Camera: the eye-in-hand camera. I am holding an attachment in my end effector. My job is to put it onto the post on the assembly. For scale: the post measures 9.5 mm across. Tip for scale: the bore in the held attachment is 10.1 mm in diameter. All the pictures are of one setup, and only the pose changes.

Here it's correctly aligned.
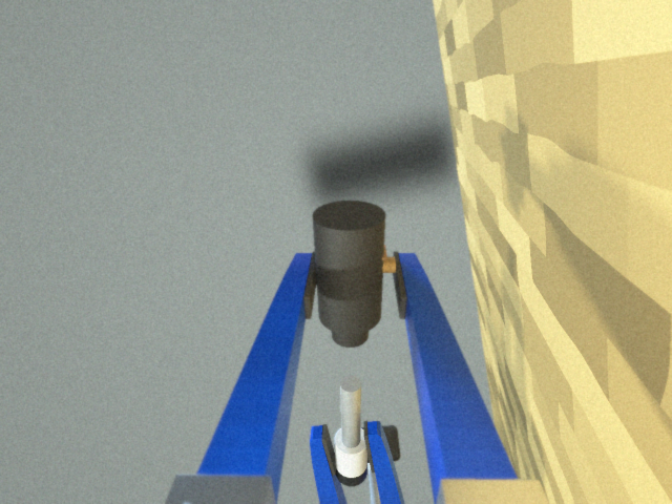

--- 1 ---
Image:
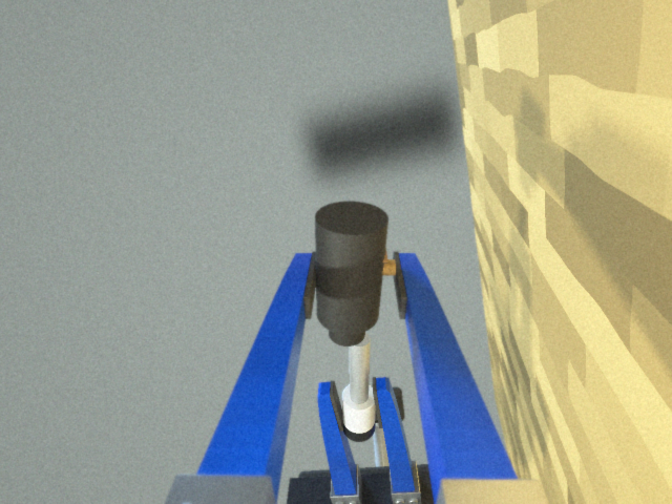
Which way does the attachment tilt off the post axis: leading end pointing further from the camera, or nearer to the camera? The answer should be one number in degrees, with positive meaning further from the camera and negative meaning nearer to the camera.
-1
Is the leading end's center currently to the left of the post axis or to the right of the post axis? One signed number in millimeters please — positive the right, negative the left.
-5.5
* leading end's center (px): (346, 333)
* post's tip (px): (359, 338)

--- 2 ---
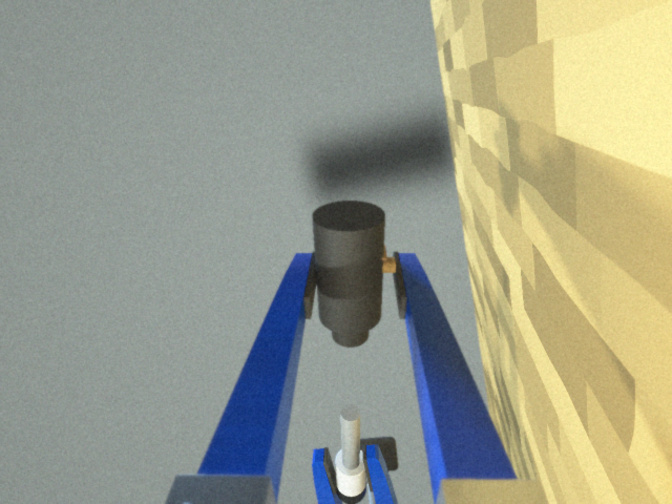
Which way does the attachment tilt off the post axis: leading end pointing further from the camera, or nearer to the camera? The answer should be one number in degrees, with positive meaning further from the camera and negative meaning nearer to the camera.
0
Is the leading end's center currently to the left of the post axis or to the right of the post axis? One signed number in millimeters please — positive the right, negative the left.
+0.3
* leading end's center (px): (350, 334)
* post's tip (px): (350, 412)

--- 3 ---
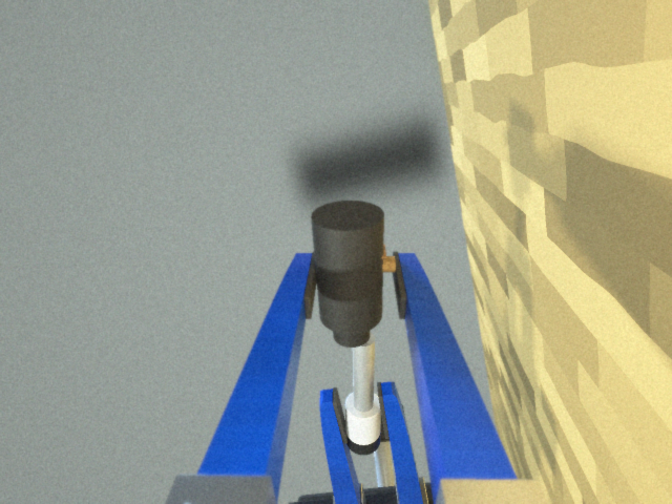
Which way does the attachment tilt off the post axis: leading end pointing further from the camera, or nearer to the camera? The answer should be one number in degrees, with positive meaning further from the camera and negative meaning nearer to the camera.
0
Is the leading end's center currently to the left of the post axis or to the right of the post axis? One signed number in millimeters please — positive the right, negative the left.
-5.0
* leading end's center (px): (351, 335)
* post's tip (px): (363, 338)

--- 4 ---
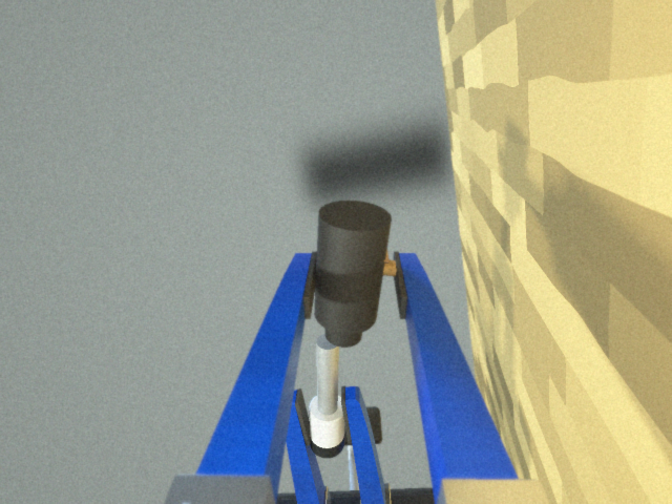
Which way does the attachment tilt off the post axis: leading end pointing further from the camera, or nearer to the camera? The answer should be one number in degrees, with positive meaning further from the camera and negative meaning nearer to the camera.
0
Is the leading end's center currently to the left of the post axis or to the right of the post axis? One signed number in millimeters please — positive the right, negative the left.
+6.4
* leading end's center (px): (343, 334)
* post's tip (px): (327, 341)

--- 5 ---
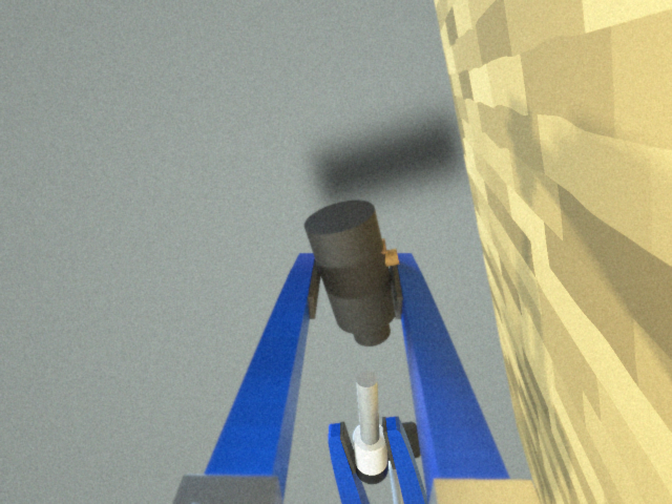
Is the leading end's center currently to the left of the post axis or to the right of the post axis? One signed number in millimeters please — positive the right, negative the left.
+3.4
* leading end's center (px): (372, 333)
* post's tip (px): (366, 378)

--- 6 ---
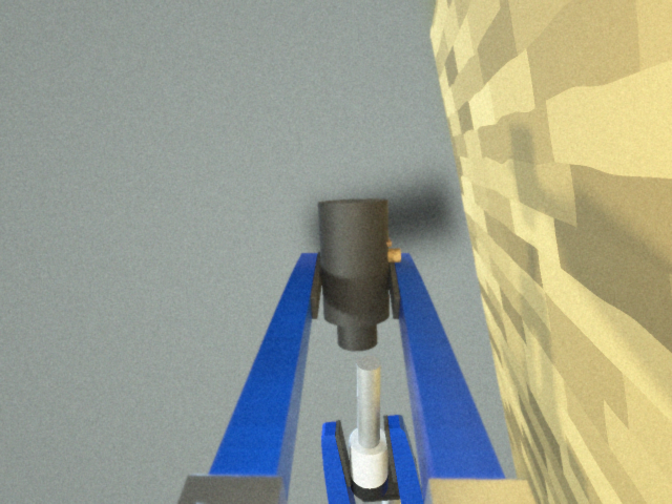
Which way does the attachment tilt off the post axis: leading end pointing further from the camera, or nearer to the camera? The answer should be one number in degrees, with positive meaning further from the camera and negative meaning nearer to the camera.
-11
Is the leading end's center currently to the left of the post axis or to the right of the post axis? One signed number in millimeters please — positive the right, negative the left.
-4.3
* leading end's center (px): (357, 343)
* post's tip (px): (368, 362)

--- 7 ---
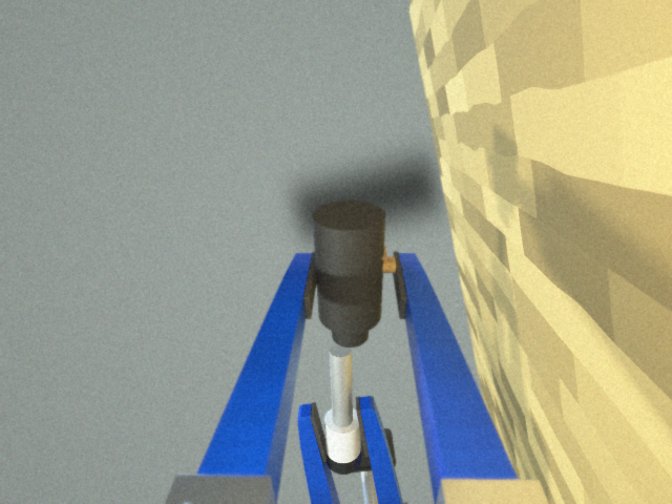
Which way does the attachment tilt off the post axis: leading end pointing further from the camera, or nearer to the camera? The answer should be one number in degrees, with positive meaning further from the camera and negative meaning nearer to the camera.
+5
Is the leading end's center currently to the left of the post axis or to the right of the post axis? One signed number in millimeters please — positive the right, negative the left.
+4.2
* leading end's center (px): (350, 335)
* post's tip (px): (340, 349)
